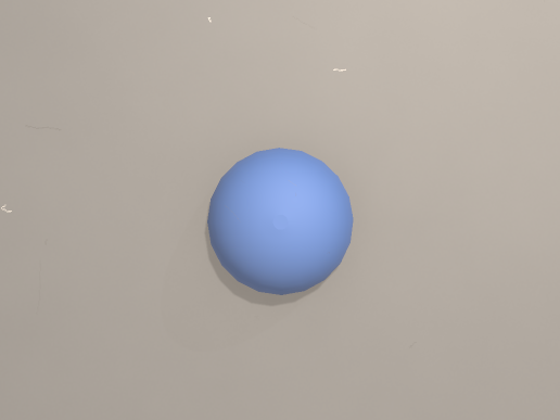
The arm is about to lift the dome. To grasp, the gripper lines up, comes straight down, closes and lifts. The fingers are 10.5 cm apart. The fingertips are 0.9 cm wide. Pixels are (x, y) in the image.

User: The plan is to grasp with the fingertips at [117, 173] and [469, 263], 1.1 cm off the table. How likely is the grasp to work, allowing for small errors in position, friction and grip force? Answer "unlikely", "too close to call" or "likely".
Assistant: too close to call
